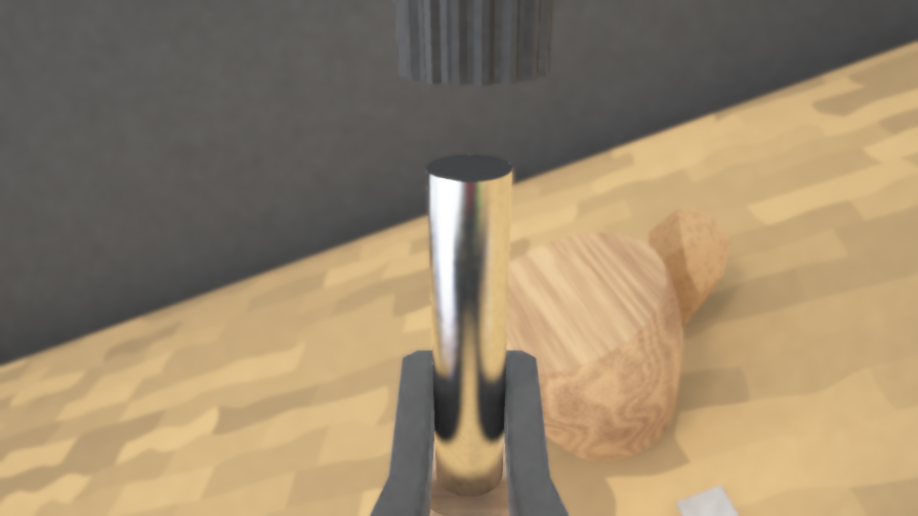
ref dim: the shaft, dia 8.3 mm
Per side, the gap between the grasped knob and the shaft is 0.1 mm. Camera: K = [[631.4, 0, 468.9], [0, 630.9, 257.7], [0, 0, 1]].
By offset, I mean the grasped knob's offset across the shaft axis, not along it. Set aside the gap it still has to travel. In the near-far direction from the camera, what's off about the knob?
It's too far from the camera.
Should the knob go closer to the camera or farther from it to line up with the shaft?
Closer
